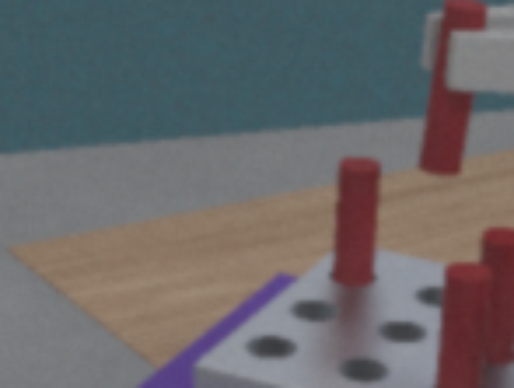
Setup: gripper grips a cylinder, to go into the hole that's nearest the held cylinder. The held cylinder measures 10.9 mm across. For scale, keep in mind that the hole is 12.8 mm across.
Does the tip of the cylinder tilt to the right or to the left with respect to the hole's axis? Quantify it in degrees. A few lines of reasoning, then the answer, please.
Tip at (439, 168)
30 mm back along its center line: (458, 55)
If it were straight, that would be at (448, 55)
The difference has a component of 9.5 px to the right
At about 4.03 px/mm, that's 9.5 / 4.03 = 2.4 mm
Its back end leans asin(2.4 / 30) = 5° that way, so its tip points to the left
=> Left, 5°
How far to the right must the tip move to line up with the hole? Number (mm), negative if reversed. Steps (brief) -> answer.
Tip at (439, 168), hole at (438, 296)
Gap along the axis ≈ 34.9 mm
Pushed straight in, it lands at (429, 293)
Its miss has a component of 9.2 px to the left
Scale that way ≈ 3.83 px/mm
Offset = 9.2 / 3.83 = 2.4 mm
=> 2.4
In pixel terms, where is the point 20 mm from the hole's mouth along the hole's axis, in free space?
(444, 226)
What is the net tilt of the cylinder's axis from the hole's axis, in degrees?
5°
